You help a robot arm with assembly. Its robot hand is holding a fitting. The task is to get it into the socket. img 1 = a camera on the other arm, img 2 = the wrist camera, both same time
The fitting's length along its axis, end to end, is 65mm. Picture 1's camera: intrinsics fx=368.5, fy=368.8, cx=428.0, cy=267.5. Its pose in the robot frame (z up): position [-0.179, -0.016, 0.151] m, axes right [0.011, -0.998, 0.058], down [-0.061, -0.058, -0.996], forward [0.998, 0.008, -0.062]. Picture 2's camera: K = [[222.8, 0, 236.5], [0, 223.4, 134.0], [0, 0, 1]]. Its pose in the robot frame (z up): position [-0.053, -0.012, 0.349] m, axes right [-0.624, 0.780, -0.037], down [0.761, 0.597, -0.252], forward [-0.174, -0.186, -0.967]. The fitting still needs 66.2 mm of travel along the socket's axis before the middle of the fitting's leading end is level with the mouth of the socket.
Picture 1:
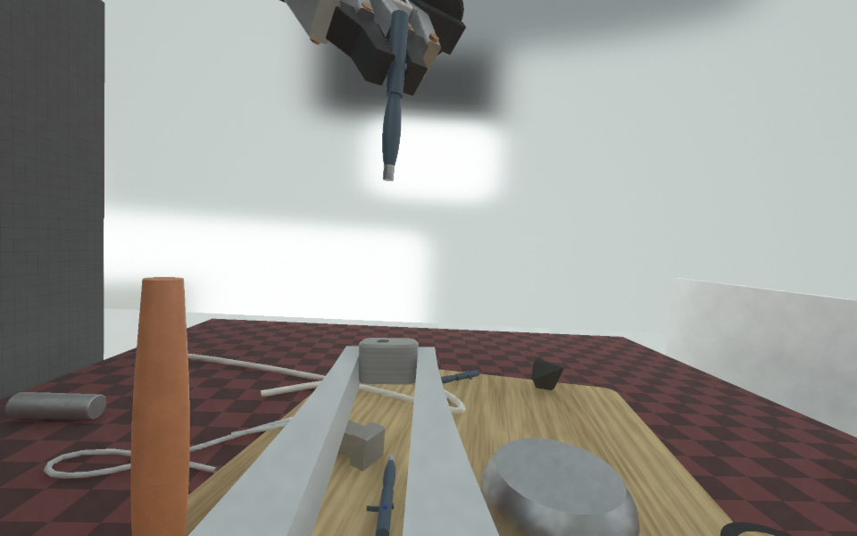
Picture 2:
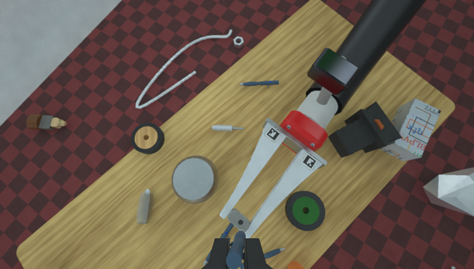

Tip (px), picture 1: (388, 180)
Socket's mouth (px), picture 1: (383, 341)
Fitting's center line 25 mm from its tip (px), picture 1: (392, 117)
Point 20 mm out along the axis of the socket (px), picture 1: (383, 293)
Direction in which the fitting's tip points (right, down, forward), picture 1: [-0.08, 1.00, 0.03]
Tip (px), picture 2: (241, 232)
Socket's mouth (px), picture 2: (240, 222)
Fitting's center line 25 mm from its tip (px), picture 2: (239, 240)
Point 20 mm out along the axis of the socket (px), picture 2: (241, 225)
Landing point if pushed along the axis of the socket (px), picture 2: (240, 219)
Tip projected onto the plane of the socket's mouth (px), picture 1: (387, 342)

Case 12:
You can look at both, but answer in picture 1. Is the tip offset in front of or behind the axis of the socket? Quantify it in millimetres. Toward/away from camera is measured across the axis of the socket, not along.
2.5 mm in front

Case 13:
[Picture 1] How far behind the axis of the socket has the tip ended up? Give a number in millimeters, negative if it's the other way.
-2.5

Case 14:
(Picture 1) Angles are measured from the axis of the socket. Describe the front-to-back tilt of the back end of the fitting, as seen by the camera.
Leaning away from the camera

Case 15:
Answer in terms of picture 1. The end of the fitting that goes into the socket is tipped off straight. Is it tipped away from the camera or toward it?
toward

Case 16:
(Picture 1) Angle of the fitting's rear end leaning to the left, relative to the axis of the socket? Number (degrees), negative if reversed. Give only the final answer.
-4

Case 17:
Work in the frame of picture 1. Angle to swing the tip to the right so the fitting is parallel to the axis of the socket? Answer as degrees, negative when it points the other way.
4
